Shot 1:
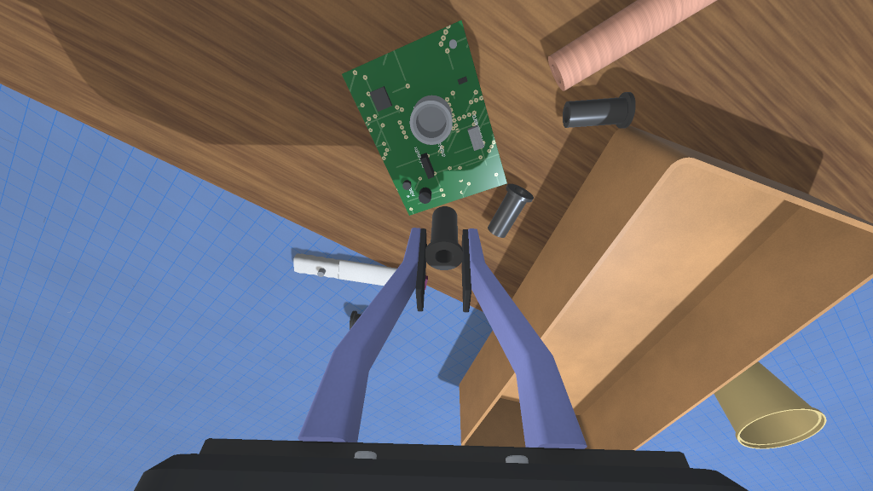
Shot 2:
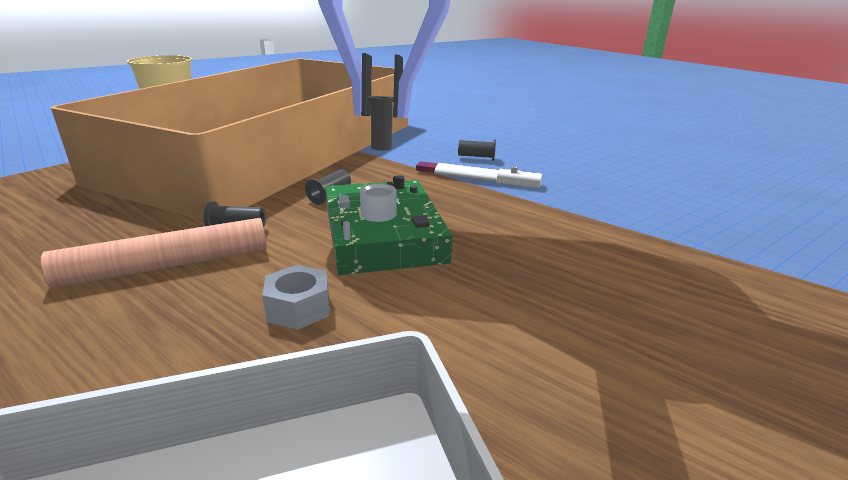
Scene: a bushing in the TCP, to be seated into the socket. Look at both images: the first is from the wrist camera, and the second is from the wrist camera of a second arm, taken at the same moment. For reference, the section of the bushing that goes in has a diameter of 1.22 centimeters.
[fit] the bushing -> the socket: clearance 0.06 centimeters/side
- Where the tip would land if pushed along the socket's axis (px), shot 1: [444, 208]
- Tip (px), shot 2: [381, 148]
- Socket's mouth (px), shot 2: [378, 190]
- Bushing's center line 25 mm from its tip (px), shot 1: [444, 250]
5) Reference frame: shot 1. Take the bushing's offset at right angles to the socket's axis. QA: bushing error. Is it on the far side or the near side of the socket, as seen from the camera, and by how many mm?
Far side, 41.1 mm
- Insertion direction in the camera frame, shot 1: [0.03, -0.55, 0.84]
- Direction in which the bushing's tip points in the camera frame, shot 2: [-0.04, 0.93, 0.36]
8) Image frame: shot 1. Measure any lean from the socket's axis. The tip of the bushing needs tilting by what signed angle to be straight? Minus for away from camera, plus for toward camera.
-7.6°
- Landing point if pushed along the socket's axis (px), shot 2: [381, 163]
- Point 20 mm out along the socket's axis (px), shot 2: [377, 152]
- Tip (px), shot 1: [444, 216]
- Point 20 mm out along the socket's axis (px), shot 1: [428, 135]
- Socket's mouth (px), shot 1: [431, 123]
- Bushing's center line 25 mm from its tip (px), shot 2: [381, 103]
